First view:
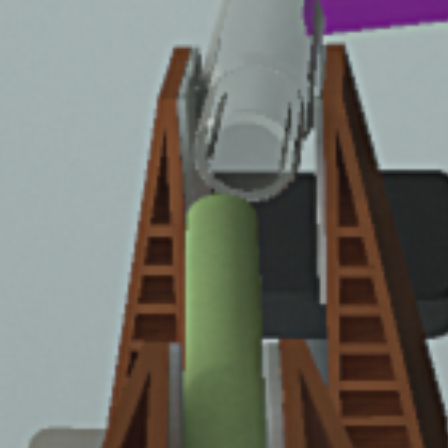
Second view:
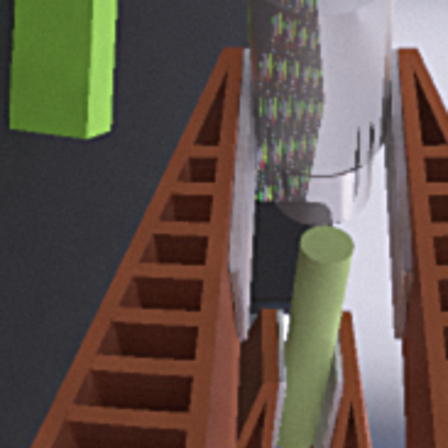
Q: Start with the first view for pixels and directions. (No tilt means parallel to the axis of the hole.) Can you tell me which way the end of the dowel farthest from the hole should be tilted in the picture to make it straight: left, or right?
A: Left
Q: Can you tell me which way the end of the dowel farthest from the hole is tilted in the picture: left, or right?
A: Right
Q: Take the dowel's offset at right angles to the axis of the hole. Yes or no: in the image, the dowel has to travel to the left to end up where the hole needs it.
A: No
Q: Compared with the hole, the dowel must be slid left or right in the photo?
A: Right
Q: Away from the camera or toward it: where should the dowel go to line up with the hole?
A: Away from it
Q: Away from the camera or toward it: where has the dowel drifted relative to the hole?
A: Toward it
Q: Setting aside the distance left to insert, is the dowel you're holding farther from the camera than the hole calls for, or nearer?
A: Nearer
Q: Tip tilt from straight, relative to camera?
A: 8.6° toward the camera.
